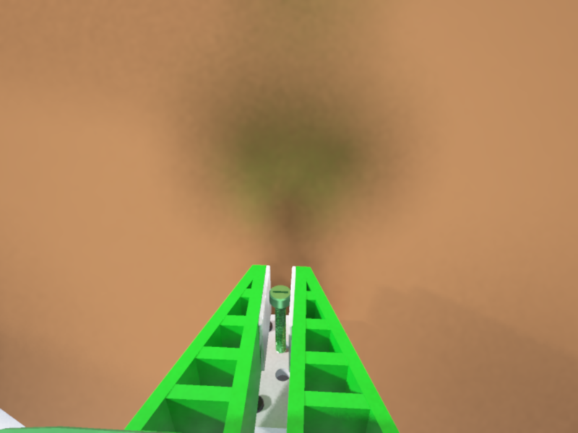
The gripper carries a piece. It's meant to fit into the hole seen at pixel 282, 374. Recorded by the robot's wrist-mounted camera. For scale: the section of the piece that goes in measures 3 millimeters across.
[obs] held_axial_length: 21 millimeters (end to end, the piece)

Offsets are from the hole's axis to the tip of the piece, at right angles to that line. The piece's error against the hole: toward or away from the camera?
Away
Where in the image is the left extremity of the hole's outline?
(275, 374)
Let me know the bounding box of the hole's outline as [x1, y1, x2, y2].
[275, 368, 290, 381]
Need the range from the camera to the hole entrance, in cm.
11.6 cm
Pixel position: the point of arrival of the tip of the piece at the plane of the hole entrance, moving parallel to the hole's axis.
(280, 355)
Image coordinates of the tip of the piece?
(280, 349)
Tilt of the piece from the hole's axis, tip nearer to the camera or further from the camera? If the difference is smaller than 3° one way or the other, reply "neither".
neither
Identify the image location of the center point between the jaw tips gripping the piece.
(281, 289)
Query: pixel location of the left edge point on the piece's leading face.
(275, 349)
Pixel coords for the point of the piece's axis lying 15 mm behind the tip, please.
(280, 309)
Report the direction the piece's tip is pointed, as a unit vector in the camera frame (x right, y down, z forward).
[0.00, 0.85, 0.52]
